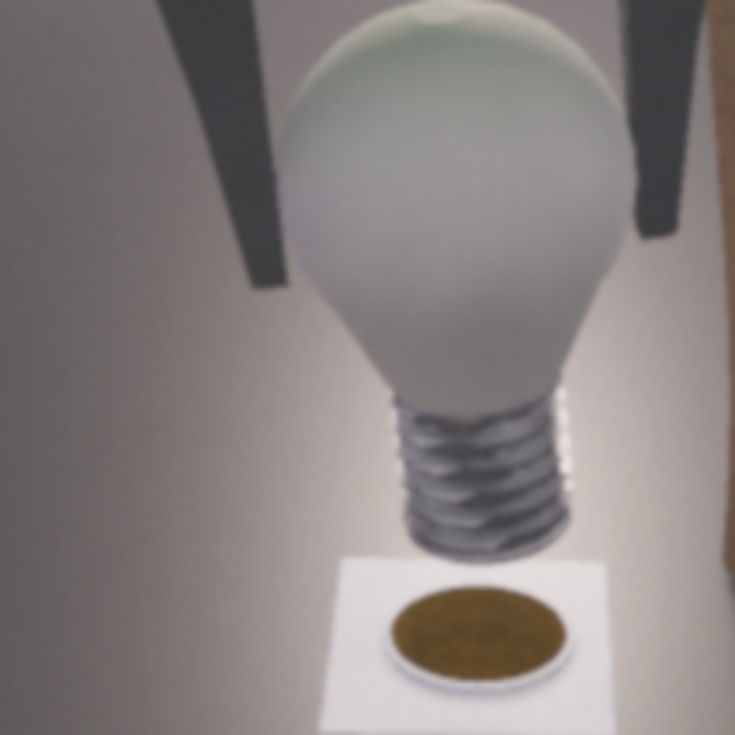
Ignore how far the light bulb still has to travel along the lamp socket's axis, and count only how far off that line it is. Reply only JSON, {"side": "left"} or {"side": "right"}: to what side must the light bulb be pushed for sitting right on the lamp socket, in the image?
{"side": "left"}
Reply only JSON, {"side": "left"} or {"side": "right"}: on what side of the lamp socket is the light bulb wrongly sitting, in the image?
{"side": "right"}
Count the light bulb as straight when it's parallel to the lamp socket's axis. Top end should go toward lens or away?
away
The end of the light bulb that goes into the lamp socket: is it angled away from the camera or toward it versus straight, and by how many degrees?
Away from the camera, 2°
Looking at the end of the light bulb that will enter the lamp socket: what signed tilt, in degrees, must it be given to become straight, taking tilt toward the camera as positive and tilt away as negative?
2°
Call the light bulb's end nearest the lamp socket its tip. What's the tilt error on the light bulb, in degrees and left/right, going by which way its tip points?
5° right
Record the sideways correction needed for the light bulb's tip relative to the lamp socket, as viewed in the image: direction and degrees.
Left, 5°
